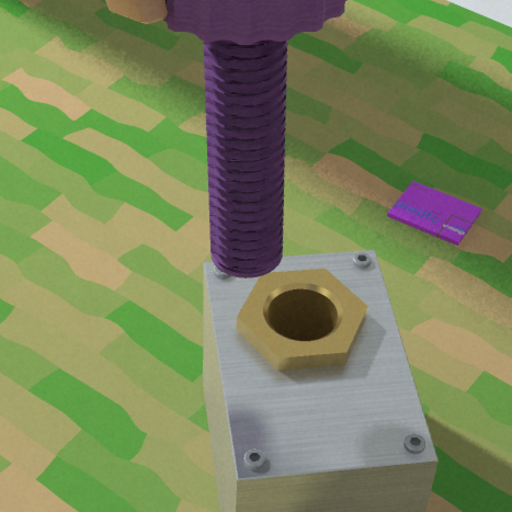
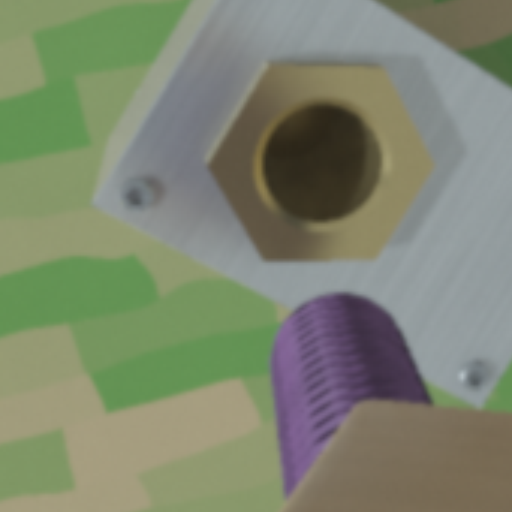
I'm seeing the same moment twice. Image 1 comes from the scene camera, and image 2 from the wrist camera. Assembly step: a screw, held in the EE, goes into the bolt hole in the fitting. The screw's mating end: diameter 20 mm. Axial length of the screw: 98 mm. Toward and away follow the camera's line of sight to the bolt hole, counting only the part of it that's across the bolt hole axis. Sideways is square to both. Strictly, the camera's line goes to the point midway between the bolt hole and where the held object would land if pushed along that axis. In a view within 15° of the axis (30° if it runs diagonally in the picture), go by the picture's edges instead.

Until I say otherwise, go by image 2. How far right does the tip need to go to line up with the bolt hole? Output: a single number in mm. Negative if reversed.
11.5
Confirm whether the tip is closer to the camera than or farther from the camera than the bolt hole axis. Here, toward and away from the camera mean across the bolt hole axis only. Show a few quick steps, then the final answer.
Image 2: tip at (337, 353), bolt hole at (323, 165)
Image 1: tip at (246, 255), bolt hole at (303, 311)
Let g be the gap along the axis, d the offset away from image 2's camera, and s the offset to the right in image 2
s ≈ -11.5 mm
In image 2 it looks 23.9 mm out along the axis: 0.25 g + 0.96 d + 0.12 s = 23.9
In image 1 it looks 13.7 mm out along the axis: 0.68 g - 0.69 d - 0.24 s = 13.7
Solving: g = 33.9 mm, d = 17.5 mm
Answer: Farther
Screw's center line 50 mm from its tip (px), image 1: (245, 100)
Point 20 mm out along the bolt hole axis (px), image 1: (307, 263)
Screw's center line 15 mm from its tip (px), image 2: (349, 397)
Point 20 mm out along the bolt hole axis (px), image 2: (342, 193)
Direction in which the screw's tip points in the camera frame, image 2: [-0.18, -0.20, 0.96]
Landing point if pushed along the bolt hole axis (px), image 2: (308, 280)
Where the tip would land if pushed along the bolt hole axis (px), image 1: (243, 337)
